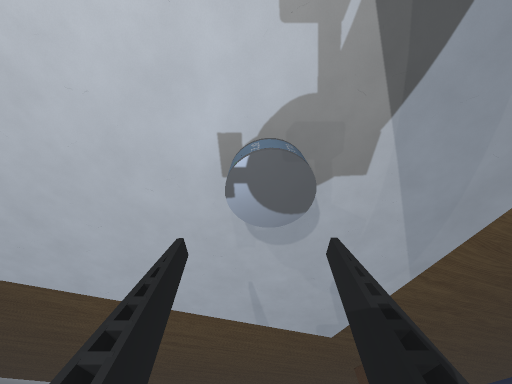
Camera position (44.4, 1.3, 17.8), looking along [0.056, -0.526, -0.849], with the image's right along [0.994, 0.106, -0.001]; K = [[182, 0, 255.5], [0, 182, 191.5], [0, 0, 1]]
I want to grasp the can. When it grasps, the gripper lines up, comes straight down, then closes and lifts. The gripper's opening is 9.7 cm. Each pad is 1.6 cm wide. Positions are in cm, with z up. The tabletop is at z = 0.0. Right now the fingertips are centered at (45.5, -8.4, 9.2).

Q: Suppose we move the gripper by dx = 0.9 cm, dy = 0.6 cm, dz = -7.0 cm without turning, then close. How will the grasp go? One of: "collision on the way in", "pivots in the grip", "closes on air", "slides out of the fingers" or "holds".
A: holds

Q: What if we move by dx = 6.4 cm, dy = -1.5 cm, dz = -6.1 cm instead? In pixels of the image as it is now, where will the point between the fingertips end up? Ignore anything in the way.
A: (317, 215)

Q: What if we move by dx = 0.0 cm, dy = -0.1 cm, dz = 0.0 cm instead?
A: (256, 247)

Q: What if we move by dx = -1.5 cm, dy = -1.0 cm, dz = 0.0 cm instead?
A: (234, 254)

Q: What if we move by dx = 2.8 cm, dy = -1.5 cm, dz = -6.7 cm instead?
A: (281, 208)
